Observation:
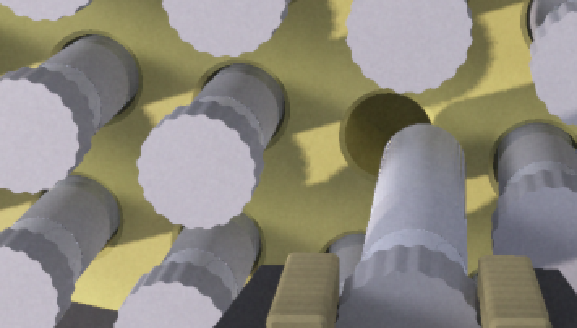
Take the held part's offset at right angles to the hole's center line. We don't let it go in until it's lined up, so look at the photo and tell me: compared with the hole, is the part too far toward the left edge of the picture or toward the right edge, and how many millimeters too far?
Toward the right edge, 5.5 mm
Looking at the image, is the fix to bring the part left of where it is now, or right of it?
The fix is to bring it left.
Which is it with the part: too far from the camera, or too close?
Too far from the camera, 1.1 mm.
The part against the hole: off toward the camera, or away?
away
